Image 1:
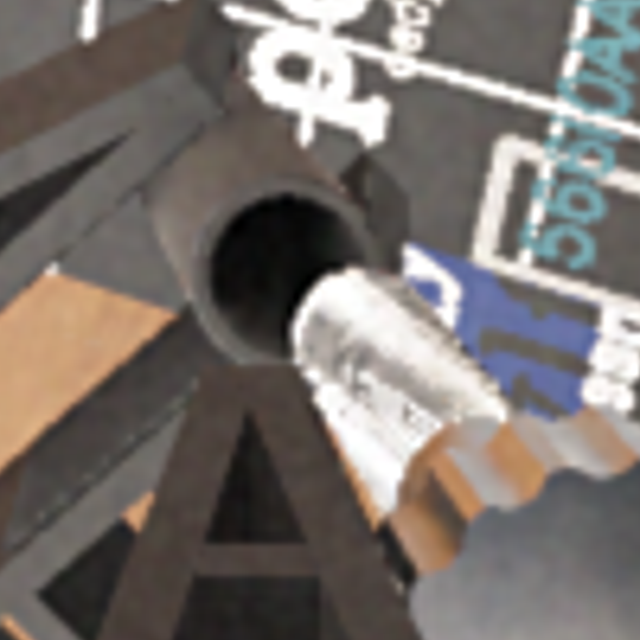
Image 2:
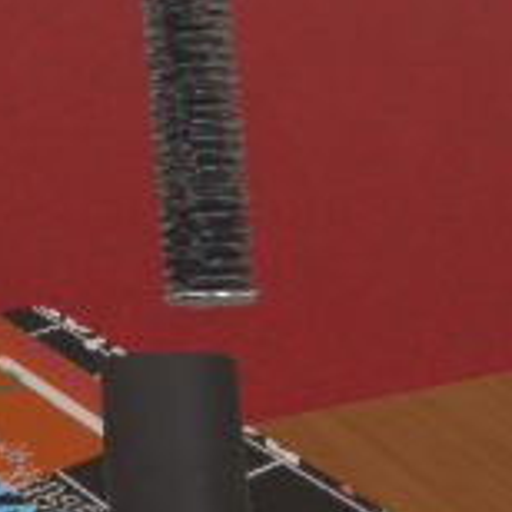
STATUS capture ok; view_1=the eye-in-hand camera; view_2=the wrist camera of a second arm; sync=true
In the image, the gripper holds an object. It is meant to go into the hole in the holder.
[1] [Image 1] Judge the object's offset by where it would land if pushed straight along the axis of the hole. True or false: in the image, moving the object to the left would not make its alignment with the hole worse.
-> True

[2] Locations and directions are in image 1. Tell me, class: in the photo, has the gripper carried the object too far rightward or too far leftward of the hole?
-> It has carried it too far rightward.

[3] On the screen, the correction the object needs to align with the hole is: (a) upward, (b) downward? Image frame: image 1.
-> (a) upward

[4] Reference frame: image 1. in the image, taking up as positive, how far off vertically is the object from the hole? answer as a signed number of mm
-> -3.0 mm
